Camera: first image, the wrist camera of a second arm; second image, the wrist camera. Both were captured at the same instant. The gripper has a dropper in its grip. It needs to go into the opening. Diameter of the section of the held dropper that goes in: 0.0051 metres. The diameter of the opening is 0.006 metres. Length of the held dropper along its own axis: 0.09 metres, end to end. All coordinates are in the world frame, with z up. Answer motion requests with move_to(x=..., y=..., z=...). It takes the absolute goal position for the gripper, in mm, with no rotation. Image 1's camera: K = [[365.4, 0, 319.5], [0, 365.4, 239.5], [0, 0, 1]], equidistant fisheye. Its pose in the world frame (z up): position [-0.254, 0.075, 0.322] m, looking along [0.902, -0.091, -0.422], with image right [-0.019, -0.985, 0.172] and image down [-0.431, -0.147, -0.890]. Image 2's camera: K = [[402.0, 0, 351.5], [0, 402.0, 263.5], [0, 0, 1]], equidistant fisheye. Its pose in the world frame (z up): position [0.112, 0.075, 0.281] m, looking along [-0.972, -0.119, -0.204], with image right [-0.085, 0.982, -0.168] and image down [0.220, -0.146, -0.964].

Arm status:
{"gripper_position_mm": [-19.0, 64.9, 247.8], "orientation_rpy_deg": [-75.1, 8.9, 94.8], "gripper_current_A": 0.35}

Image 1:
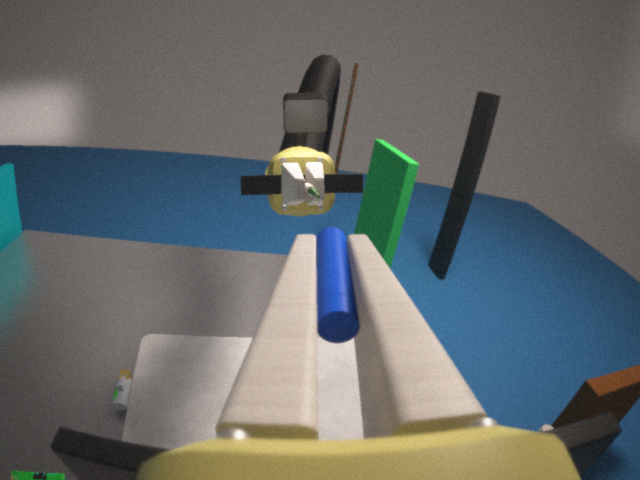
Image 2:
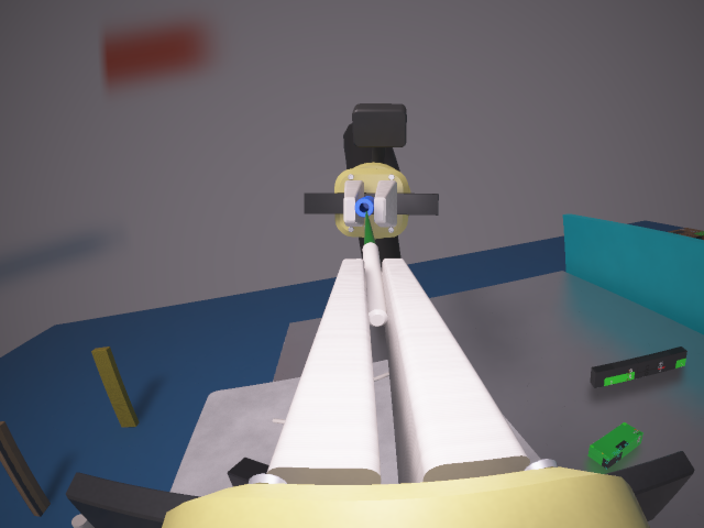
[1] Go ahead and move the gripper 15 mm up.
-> move_to(x=-19.0, y=64.9, z=262.8)

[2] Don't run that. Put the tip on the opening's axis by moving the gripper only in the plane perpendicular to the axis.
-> move_to(x=-19.0, y=60.9, z=247.9)
